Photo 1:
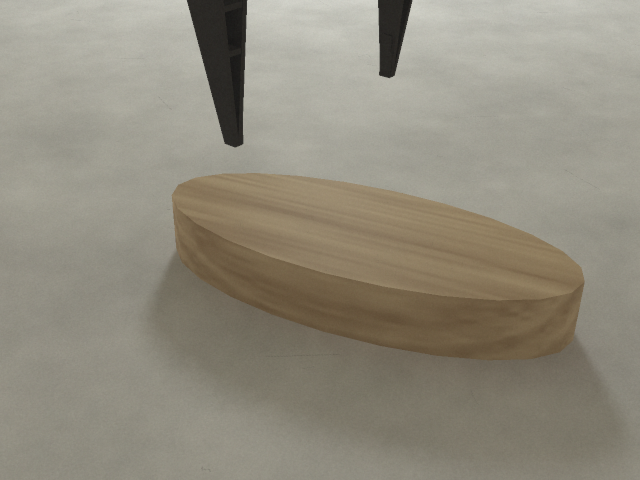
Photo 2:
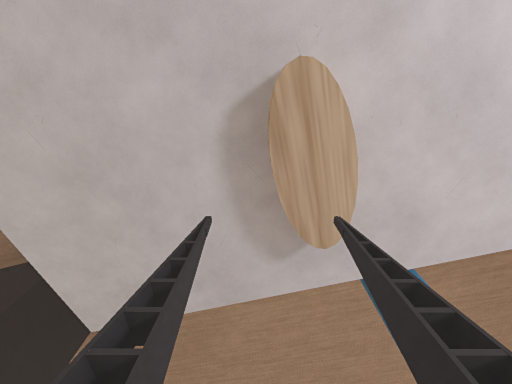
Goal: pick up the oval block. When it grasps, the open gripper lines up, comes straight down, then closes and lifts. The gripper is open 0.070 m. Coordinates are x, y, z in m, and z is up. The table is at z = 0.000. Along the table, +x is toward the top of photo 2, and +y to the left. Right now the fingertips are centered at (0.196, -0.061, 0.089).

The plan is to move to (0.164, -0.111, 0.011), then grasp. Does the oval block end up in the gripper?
Yes.
